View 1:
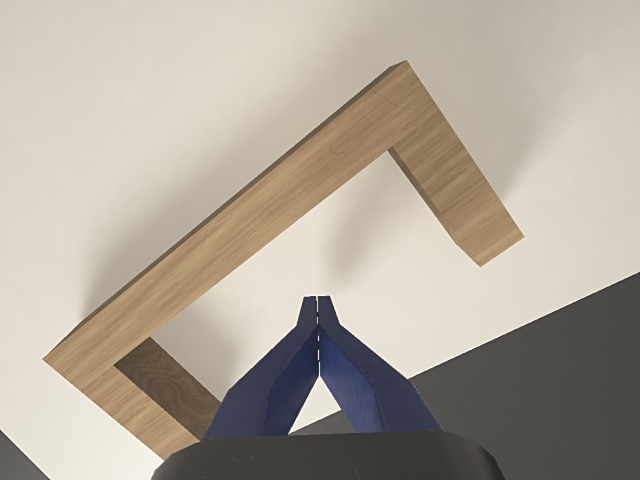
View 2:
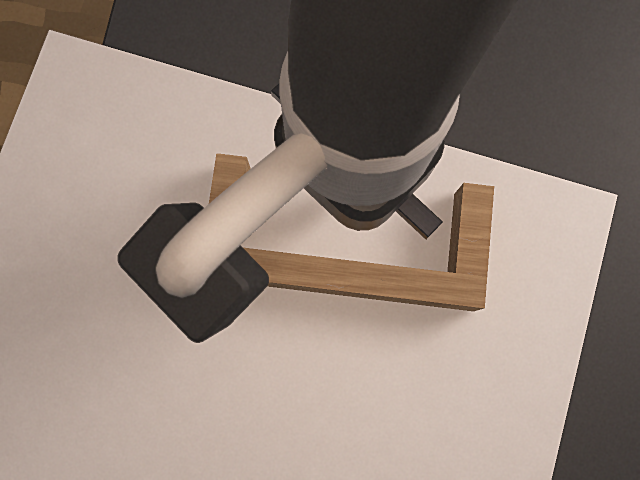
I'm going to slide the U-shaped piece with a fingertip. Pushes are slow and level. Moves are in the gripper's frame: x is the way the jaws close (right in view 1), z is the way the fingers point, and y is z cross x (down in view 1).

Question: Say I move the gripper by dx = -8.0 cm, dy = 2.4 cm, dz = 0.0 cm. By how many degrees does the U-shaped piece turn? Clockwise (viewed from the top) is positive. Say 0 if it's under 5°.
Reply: 11
